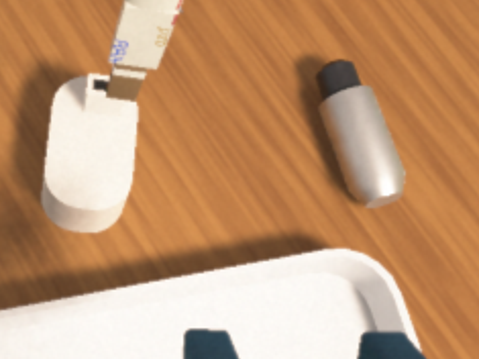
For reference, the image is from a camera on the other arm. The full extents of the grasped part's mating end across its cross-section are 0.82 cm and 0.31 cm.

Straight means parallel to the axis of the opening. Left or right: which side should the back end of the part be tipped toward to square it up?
Left

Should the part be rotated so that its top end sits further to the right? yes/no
no

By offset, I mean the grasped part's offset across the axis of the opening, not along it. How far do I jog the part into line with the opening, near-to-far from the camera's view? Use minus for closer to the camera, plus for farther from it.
+26.8 mm
